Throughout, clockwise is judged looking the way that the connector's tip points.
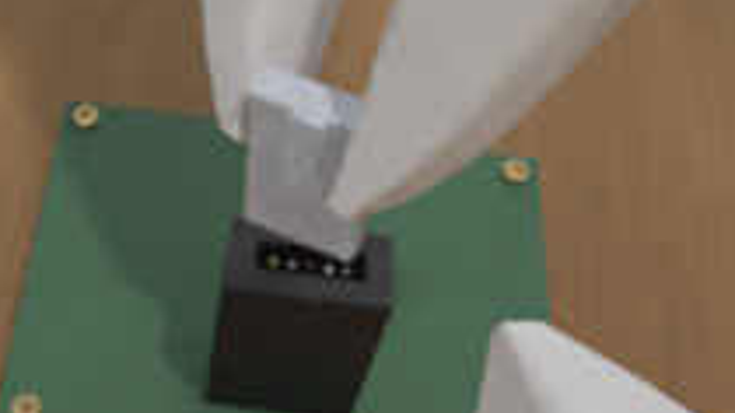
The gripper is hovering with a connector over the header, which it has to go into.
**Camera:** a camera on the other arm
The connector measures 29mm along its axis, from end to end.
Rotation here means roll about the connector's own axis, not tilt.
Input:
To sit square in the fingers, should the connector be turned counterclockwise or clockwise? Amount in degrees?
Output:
22° clockwise
